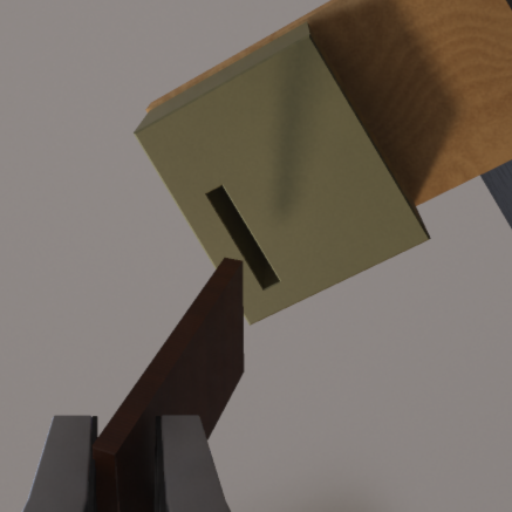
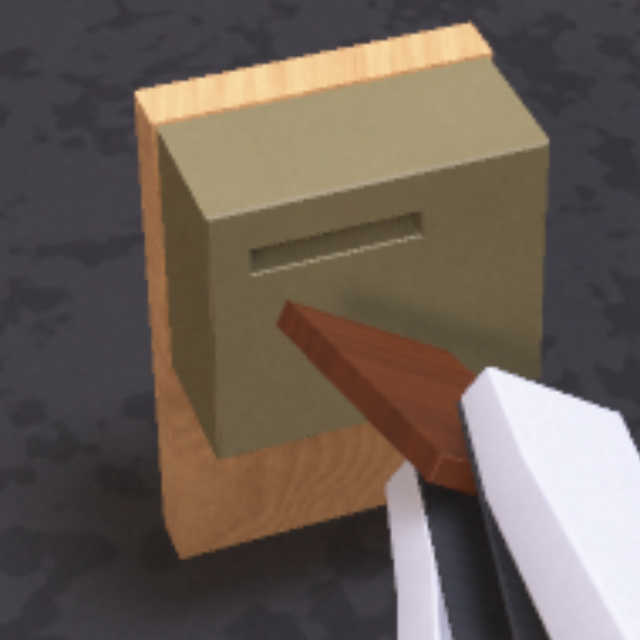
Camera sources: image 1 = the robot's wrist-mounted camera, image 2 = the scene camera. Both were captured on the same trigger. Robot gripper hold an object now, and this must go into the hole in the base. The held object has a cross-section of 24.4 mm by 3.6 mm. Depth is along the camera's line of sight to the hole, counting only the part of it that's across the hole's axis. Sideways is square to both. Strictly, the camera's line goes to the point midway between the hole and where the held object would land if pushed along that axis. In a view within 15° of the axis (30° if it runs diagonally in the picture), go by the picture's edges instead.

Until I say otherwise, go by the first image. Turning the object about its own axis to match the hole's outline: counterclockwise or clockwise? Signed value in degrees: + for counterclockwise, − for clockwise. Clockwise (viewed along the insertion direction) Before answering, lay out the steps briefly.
Across its tip, its midline runs from (225, 313) to (243, 317)
Matched to the hole, that would run from (227, 317) to (242, 312)
So it's rolled about 31° clockwise
=> +31
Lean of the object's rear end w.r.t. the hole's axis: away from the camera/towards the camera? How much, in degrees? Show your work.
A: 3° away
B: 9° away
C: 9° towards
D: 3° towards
Tip at (234, 315)
30 mm back along its center line: (174, 415)
If it were straight, that would be at (223, 401)
The difference has a component of 27.7 px away from the camera
At about 5.72 px/mm, that's 27.7 / 5.72 = 4.8 mm
Its rear end leans asin(4.8 / 30) = 9° that way, so its tip points towards the camera
=> B
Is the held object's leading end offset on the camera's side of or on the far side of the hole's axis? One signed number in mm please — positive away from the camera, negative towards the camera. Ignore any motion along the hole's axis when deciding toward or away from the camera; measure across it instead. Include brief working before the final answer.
The first image: tip at (234, 315), hole at (243, 237)
The second image: tip at (362, 337), hole at (337, 243)
Let g be the gap along the axis, d the offset away from the first image's camera, and s the offset to the right in the first image
s ≈ 0.3 mm
In the first image it looks 14.6 mm out along the axis: 0.36 g + 0.93 d = 14.6
In the second image it looks 12.2 mm out along the axis: 0.66 g - 0.65 d + 0.37 s = 12.2
Solving: g = 24.5 mm, d = 6.2 mm
=> +6.2
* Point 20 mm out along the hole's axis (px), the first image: (238, 275)
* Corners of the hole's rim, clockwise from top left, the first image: (206, 193), (222, 185), (280, 281), (263, 289)
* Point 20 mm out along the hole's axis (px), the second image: (387, 329)
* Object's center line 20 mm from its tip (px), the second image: (418, 391)
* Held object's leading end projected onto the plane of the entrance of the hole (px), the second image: (301, 231)
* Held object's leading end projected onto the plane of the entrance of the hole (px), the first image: (241, 264)
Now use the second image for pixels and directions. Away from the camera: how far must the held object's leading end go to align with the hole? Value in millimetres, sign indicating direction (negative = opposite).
+5.2
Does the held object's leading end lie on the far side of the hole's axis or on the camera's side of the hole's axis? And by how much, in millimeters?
5.2 mm to the camera's side
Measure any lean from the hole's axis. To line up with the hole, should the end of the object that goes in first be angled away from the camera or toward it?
toward
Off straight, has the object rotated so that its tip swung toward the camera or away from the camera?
Away from the camera
